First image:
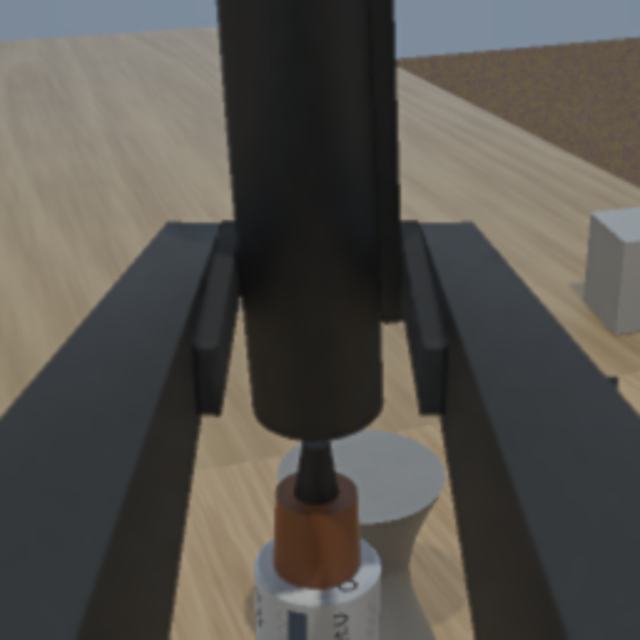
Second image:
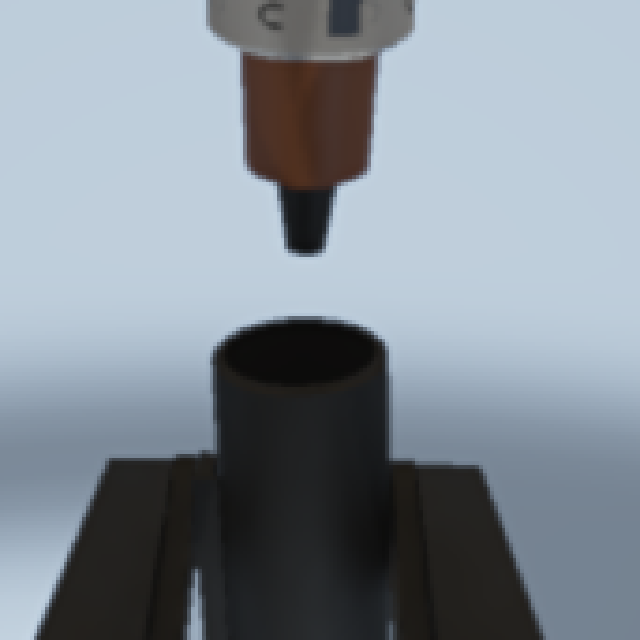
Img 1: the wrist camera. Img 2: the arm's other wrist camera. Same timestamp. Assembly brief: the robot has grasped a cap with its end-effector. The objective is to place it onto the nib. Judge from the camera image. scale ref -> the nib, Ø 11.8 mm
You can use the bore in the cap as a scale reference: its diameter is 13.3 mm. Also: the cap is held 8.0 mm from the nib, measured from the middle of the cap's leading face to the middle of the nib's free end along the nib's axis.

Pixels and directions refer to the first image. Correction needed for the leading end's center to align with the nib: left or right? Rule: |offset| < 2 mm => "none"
none

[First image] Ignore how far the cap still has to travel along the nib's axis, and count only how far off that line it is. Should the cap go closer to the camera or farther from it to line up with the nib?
Farther

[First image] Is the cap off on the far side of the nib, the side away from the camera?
No

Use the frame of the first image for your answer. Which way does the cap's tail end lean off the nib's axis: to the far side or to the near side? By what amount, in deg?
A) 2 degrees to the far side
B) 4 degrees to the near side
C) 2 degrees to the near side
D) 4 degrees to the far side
B

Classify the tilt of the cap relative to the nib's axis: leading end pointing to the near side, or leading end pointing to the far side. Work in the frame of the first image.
Far side
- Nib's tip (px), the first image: (316, 441)
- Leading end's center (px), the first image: (318, 404)
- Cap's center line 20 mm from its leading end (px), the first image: (308, 256)
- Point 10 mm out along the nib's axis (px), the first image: (315, 372)
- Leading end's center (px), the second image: (299, 351)
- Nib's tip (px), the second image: (305, 247)
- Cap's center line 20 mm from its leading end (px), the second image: (306, 544)
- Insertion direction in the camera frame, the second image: [0.01, -0.83, -0.56]
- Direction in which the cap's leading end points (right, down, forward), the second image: [-0.04, -0.87, -0.50]
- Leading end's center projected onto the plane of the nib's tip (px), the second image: (301, 269)
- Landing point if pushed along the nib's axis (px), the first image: (318, 459)

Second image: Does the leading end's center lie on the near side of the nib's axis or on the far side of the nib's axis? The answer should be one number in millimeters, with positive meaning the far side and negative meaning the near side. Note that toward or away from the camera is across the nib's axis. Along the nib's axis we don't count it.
-4

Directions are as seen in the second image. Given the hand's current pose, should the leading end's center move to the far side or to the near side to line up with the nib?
Far side
